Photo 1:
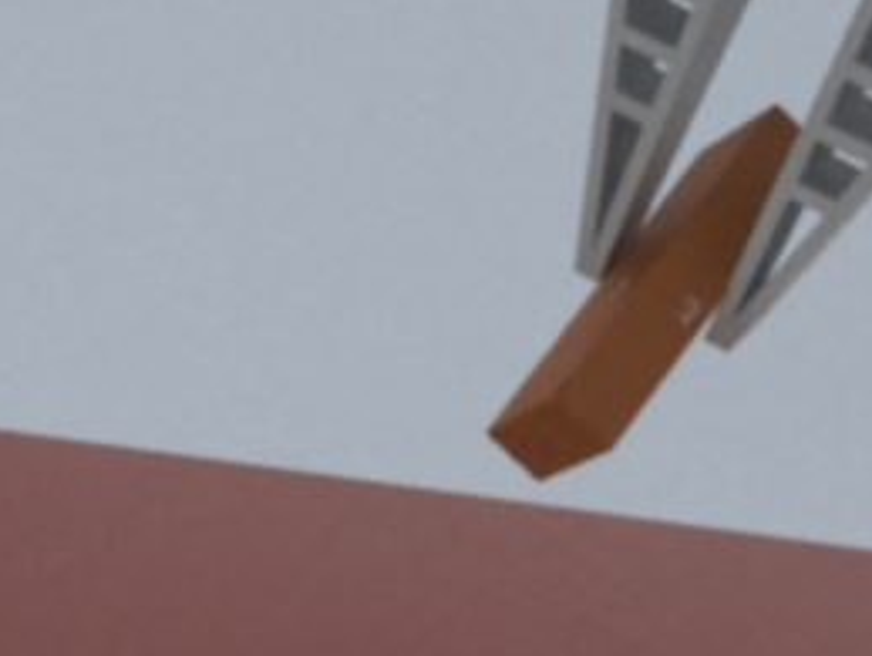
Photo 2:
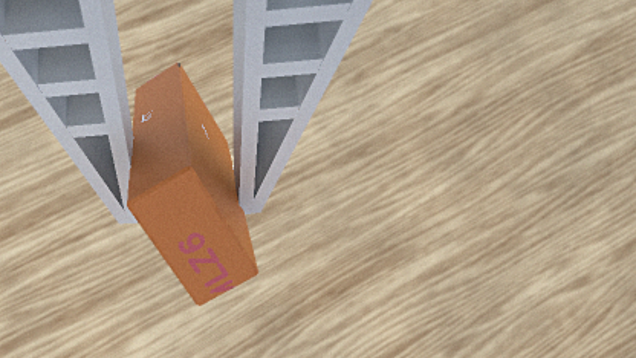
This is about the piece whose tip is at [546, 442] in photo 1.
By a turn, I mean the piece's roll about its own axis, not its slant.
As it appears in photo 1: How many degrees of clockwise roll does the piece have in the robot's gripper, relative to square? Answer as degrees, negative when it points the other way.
27
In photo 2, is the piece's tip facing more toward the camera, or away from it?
Away
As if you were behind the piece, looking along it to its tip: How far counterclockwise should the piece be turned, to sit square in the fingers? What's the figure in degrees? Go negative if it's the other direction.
-27
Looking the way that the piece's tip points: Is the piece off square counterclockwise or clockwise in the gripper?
Counterclockwise
